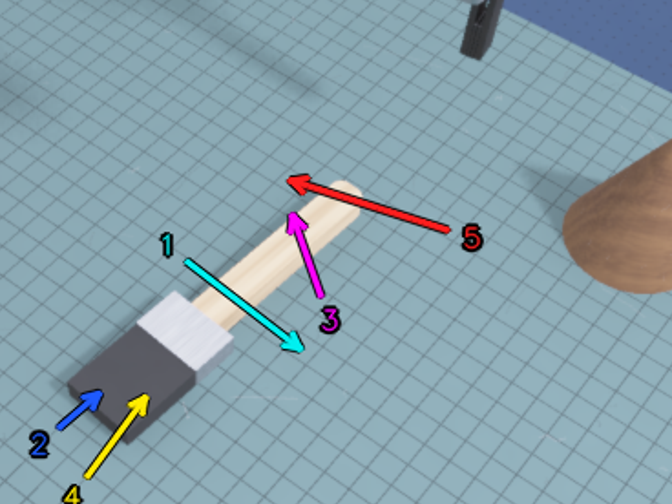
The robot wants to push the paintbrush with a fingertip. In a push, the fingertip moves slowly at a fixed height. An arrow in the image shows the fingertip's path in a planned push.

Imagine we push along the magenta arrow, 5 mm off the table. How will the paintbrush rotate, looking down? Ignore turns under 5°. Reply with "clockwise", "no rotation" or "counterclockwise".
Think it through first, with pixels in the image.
The push goes from [320, 295] to [292, 215].
In the image, it goes mostly up.
The center of mass is at [210, 316].
The push's line passes right of the center of mass.
Pushing up, right of the center of mass, turns it counterclockwise.
Answer: counterclockwise
